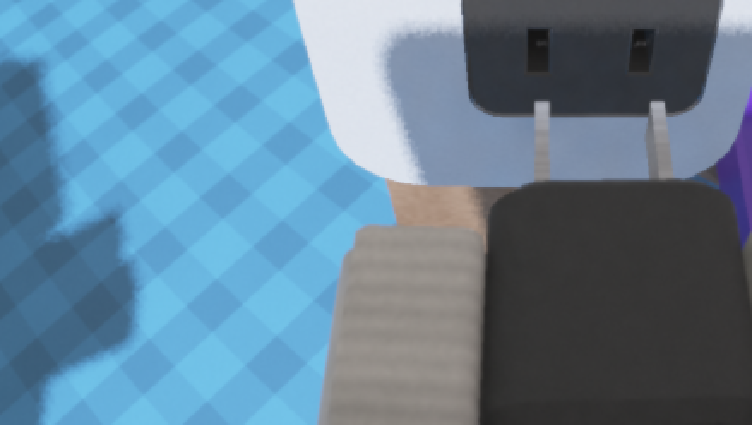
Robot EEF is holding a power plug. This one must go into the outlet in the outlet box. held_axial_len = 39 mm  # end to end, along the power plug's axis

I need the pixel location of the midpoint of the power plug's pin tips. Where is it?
(598, 117)

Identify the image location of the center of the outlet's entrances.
(590, 53)

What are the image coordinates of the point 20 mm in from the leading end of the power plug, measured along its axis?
(606, 275)

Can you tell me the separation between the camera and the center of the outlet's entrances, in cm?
9.8 cm

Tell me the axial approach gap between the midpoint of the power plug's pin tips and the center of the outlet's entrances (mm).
10.4

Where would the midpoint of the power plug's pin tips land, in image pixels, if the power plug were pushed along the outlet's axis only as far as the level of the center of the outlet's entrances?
(594, 51)

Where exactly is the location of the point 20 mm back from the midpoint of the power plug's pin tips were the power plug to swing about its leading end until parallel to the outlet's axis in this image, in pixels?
(606, 275)

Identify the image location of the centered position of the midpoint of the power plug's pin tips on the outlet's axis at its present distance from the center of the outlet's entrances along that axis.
(594, 119)

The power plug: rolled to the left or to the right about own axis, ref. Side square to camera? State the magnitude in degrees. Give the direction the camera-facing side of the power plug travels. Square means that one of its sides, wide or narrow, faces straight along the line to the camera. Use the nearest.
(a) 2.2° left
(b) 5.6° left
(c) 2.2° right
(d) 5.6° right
d

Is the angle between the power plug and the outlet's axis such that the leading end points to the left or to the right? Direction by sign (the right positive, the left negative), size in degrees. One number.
-0.1
